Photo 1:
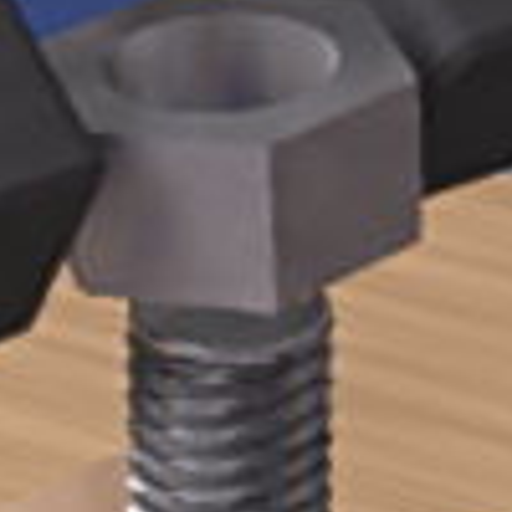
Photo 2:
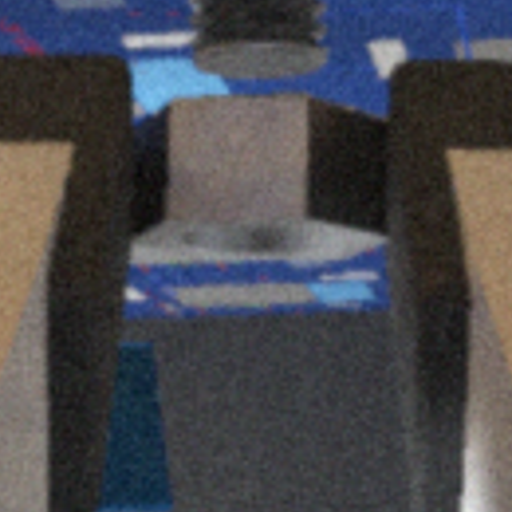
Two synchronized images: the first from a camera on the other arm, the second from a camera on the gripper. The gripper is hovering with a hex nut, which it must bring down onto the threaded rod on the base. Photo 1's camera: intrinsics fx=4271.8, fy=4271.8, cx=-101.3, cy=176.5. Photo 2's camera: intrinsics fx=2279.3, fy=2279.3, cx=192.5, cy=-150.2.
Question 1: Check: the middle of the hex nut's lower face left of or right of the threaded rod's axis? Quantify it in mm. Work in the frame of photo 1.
0 mm
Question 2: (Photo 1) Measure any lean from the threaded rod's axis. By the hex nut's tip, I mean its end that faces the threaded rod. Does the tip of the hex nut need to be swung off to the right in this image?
No.
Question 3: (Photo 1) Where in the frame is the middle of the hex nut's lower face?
[229, 228]
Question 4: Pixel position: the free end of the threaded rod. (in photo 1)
[229, 302]
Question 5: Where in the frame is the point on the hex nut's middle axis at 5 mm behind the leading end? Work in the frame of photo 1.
[222, 107]
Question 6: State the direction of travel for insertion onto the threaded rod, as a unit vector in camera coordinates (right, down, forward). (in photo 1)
[0.04, 0.89, 0.45]
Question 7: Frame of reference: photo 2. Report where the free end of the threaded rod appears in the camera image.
[258, 65]
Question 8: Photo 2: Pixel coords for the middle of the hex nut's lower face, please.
[260, 119]
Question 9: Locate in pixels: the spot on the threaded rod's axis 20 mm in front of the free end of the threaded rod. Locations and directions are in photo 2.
[267, 430]
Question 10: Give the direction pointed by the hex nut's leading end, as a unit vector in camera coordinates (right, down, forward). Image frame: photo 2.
[0.02, -0.94, 0.33]
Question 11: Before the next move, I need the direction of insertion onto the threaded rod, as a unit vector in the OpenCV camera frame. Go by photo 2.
[-0.01, -0.95, 0.31]
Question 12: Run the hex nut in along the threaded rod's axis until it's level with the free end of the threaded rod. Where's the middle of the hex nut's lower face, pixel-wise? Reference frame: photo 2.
[258, 65]
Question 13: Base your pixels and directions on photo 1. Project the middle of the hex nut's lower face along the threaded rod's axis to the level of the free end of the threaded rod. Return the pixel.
[229, 302]
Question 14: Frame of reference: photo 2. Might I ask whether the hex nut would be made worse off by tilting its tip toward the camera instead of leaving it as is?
No
